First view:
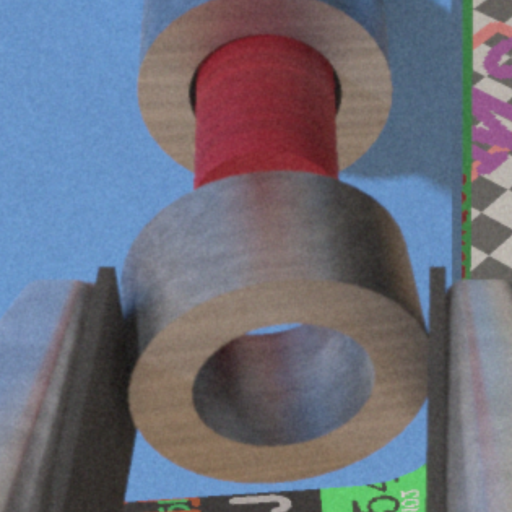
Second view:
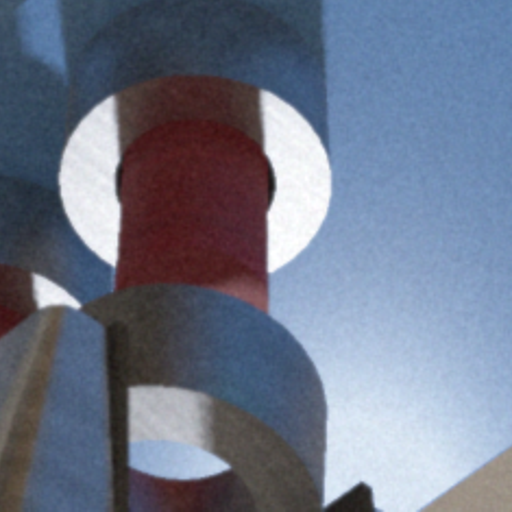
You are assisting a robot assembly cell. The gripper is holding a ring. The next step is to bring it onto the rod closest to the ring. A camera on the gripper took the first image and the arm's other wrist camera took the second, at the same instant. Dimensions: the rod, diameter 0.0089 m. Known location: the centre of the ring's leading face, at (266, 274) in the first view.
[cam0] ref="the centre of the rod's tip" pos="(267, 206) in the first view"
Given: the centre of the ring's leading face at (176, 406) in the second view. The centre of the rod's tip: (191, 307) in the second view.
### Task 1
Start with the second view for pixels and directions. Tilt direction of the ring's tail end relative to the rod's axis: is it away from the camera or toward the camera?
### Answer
Toward
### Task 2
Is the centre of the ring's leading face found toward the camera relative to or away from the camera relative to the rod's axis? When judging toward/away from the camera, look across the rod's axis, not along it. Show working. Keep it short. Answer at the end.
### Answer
The second view: leading end at (176, 406), rod at (191, 307)
The first view: leading end at (266, 274), rod at (267, 206)
Let g be the gap along the axis, d the offset away from the second view's camera, and s the offset to the right in the second view
s ≈ -0.6 mm
In the second view it looks 5.2 mm out along the axis: 0.67 g + 0.74 d = 5.2
In the first view it looks 3.9 mm out along the axis: 0.67 g - 0.52 d + 0.53 s = 3.9
Solving: g = 6.9 mm, d = 0.8 mm
So: Away
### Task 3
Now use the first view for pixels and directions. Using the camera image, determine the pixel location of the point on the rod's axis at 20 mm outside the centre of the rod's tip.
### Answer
(270, 463)
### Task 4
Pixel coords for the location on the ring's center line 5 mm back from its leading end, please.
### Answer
(276, 338)
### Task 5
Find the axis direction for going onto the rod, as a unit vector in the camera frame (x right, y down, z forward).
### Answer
[-0.09, -0.68, 0.73]
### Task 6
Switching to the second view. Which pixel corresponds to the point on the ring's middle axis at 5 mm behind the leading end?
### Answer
(167, 469)
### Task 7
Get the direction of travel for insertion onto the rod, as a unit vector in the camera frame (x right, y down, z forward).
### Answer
[0.02, -0.46, 0.89]
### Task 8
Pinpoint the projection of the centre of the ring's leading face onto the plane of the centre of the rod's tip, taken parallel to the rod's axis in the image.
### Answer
(179, 317)
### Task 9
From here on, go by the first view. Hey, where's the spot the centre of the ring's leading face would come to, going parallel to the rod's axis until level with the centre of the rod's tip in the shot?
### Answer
(265, 194)
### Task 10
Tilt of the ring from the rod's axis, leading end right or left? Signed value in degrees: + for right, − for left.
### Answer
-6
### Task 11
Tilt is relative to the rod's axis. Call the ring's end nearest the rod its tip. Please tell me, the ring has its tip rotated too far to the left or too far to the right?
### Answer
Too far to the left.
